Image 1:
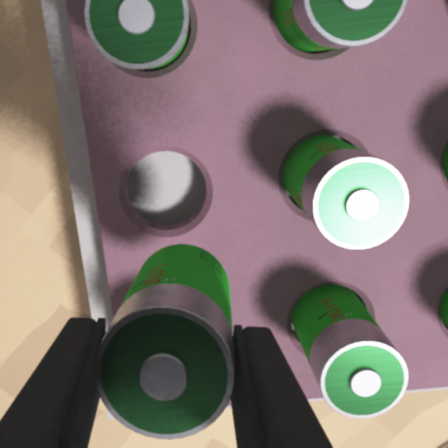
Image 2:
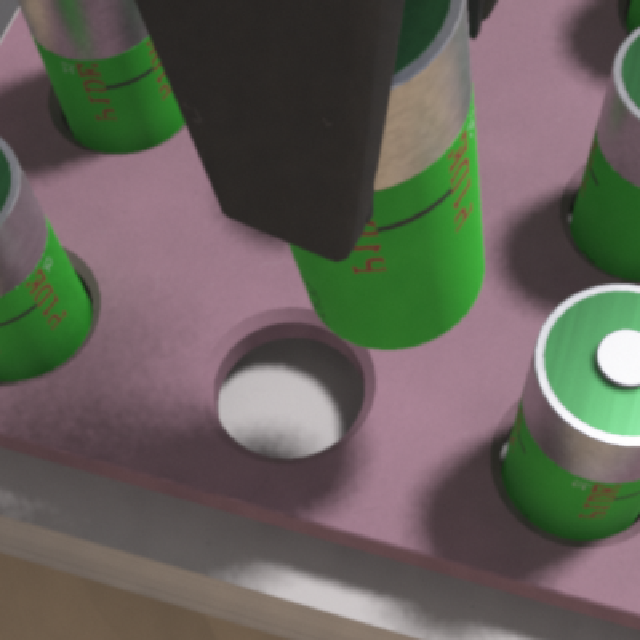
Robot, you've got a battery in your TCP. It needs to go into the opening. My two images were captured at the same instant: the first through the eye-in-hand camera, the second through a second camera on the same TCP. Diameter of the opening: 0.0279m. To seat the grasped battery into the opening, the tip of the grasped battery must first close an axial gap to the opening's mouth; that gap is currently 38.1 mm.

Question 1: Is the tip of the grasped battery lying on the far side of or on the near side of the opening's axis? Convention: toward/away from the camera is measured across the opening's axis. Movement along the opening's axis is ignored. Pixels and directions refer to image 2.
near side
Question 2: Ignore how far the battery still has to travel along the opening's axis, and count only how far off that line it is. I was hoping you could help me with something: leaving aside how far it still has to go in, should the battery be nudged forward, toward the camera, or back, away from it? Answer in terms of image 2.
back
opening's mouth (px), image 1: (165, 192)
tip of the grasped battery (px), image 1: (182, 289)
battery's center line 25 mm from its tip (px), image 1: (175, 323)
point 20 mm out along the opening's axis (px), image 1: (163, 208)
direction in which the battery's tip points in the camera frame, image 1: [0.07, -0.14, 0.99]
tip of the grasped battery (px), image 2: (394, 271)
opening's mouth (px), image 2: (288, 383)
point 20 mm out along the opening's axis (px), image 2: (276, 326)
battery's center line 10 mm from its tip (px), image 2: (386, 232)
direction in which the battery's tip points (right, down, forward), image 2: [0.14, 0.35, 0.93]
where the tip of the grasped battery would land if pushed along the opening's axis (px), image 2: (393, 391)
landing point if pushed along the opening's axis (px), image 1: (182, 243)
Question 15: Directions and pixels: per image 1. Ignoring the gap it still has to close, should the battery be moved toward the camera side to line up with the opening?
Yes
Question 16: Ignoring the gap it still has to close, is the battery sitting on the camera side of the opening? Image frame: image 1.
No
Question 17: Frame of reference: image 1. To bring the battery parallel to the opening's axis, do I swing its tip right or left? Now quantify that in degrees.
4.2° left
